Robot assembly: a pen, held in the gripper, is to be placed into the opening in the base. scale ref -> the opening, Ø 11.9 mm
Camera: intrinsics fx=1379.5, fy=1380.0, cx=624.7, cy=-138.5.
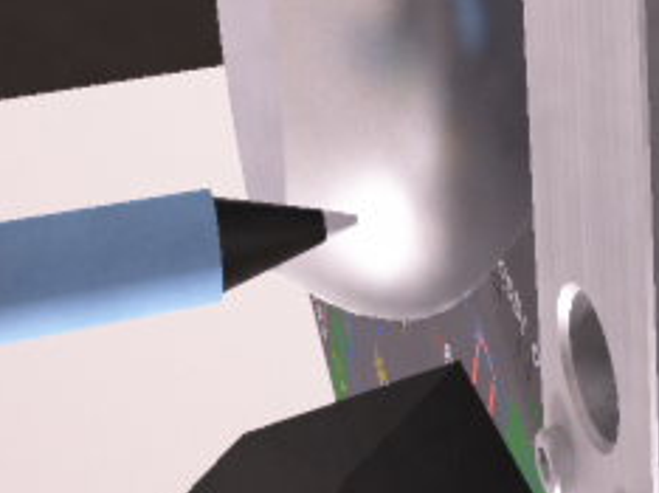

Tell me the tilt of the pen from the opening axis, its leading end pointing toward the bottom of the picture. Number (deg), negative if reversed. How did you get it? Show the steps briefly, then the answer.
Leading end at (357, 219)
20 mm back along its center line: (148, 256)
If it were straight, that would be at (149, 262)
The difference has a component of 5.3 px toward the top of the picture
At about 10.77 px/mm, that's 5.3 / 10.77 = 0.5 mm
Its back end leans asin(0.5 / 20) = 1° that way, so its leading end points toward the bottom of the picture
Answer: 1
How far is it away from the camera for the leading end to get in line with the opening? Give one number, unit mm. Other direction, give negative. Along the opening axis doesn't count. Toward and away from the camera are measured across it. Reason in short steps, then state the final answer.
Leading end at (357, 219), opening at (586, 367)
Gap along the axis ≈ 10.7 mm
Pushed straight in, it lands at (460, 198)
Its miss has a component of 90.5 px further from the camera
Scale that way ≈ 2.88 px/mm
Offset = 90.5 / 2.88 = 31.4 mm
Answer: -31.4
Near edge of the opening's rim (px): (610, 367)
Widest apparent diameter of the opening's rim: 156 px
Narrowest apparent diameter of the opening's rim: 44 px
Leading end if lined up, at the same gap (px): (457, 401)
